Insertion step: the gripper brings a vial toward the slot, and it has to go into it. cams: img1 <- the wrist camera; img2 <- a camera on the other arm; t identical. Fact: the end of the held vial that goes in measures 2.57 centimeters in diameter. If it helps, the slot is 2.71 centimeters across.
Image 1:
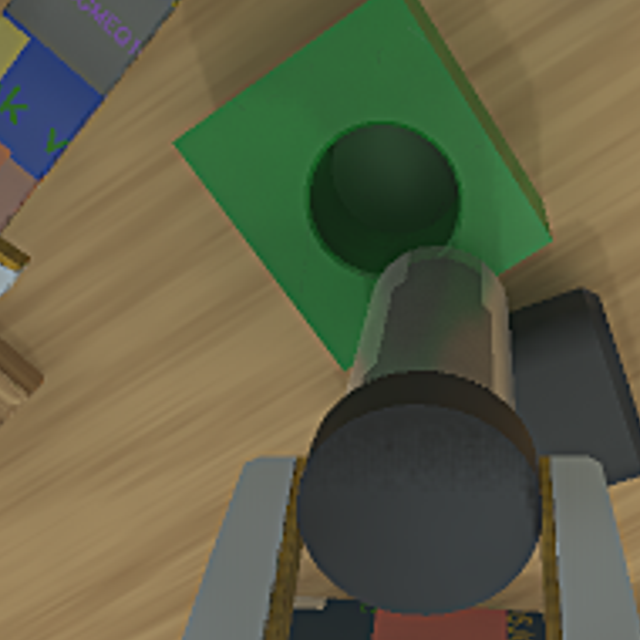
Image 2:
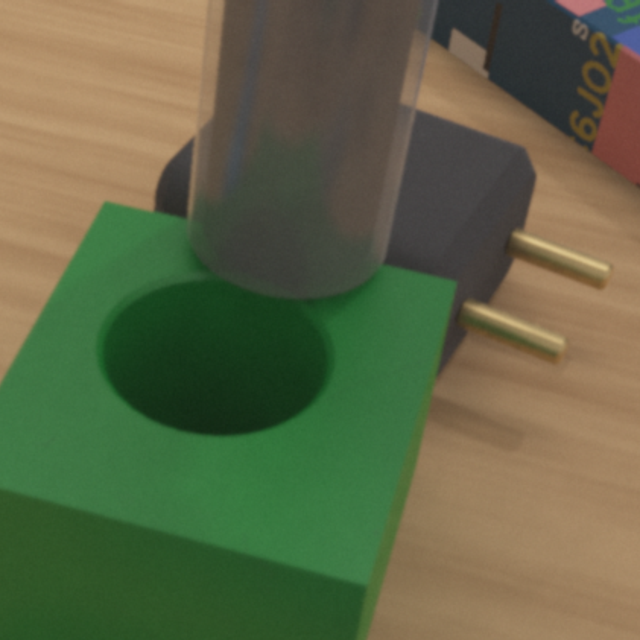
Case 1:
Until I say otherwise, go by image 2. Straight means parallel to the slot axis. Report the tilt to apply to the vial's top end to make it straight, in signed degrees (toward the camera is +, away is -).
+2°
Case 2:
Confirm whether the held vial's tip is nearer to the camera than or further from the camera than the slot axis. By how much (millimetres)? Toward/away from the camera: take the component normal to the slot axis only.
further, 20.9 mm
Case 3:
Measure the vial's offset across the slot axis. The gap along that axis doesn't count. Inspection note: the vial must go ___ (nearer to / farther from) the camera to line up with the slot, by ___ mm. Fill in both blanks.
Nearer to, 20.9 mm
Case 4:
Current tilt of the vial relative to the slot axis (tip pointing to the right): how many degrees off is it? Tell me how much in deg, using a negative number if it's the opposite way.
-2
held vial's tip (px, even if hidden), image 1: (439, 311)
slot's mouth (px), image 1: (384, 203)
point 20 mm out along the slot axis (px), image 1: (374, 229)
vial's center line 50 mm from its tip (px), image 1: (427, 432)
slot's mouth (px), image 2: (215, 349)
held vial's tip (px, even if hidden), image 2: (286, 239)
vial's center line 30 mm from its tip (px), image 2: (316, 31)
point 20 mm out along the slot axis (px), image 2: (225, 217)
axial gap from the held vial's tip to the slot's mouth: 0.6 mm
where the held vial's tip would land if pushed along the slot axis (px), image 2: (285, 243)
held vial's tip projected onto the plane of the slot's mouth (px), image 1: (439, 310)
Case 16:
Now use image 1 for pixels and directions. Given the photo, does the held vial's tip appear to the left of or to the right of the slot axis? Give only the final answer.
right
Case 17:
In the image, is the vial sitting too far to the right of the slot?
Yes
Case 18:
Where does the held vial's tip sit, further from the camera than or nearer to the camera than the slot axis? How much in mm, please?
further, 17.2 mm
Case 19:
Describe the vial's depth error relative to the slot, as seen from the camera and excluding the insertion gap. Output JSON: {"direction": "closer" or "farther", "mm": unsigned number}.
{"direction": "farther", "mm": 17.2}
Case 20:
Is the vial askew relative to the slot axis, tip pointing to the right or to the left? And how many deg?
left, 1°
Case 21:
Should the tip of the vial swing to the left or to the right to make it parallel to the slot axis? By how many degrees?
right, 1°
